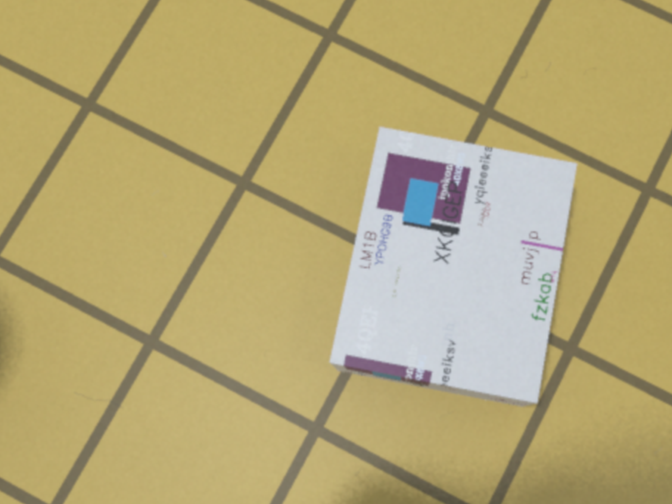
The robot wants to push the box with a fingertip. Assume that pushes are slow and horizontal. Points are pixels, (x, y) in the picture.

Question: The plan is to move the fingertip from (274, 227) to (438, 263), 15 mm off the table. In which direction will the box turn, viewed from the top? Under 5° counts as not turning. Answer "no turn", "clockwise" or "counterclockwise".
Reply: no turn
